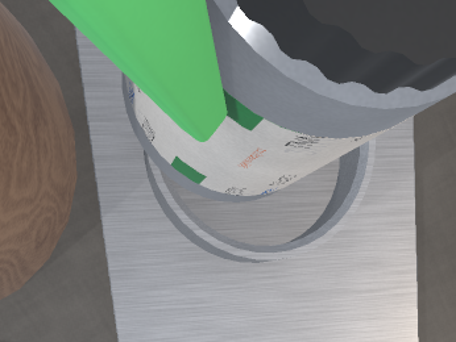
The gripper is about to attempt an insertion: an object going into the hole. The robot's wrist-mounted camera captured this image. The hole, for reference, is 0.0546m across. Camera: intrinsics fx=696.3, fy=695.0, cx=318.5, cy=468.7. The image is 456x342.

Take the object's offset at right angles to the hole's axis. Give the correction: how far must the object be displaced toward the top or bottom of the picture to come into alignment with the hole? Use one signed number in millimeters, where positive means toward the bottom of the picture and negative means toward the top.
+9.4 mm
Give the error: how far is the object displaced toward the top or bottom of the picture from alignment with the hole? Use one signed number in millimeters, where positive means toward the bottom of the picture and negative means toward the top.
-9.4 mm
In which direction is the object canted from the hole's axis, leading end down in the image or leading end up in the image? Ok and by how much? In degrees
down, 0.7°
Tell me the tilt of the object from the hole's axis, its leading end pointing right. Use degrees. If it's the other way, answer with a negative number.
-3.6
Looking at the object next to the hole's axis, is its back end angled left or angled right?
right
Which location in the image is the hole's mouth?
x=264, y=138
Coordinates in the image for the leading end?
x=226, y=95
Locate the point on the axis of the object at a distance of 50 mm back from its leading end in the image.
x=274, y=26
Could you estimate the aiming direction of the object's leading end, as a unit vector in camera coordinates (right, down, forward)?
[-0.30, -0.23, 0.92]
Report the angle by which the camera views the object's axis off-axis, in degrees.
17.7°
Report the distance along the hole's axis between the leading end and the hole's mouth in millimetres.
Can't tell exactly from nearly end-on: roughly 0 to 15 mm. A look from the side would help.
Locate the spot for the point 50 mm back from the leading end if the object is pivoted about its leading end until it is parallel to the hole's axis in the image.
x=257, y=28
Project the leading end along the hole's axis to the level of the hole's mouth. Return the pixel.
x=226, y=97
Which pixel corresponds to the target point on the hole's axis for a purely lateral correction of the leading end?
x=265, y=136
